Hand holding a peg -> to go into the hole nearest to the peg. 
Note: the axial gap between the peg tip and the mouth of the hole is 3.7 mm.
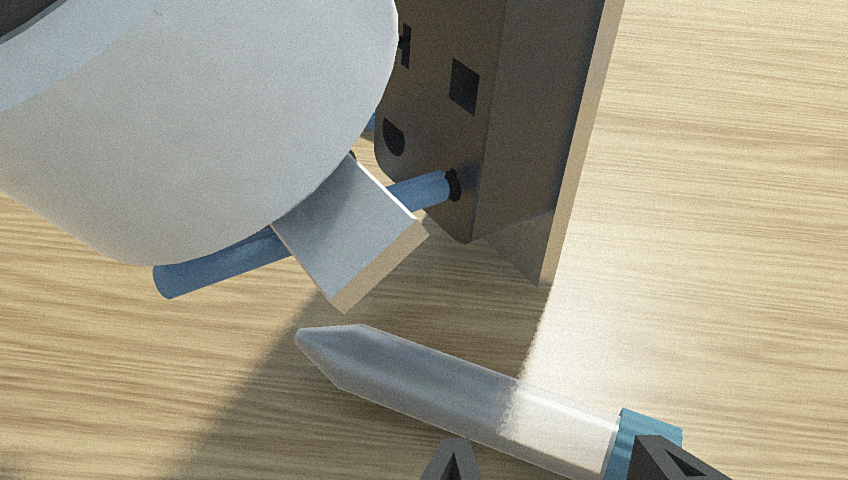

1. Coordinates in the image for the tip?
(440, 187)
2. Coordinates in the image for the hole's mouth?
(451, 186)
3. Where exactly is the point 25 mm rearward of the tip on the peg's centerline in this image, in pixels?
(374, 209)
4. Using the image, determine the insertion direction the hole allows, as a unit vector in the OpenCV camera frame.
[0.83, -0.30, 0.47]
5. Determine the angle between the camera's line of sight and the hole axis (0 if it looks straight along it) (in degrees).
58.3
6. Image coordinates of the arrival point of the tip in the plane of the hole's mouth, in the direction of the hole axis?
(450, 183)
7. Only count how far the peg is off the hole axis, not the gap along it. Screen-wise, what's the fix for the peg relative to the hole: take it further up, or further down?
Take it further down on the screen.
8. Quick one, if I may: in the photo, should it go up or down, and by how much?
Down, 0.8 mm
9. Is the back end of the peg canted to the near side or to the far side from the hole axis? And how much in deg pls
14.3° to the near side
